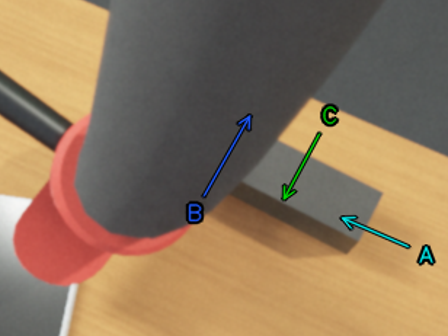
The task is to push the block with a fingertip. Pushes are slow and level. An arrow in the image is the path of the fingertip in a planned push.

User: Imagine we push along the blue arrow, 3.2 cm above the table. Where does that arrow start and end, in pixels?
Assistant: From (204, 196) to (249, 116)

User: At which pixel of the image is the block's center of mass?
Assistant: (294, 190)

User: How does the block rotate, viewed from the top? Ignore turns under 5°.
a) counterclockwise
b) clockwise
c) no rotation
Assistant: b
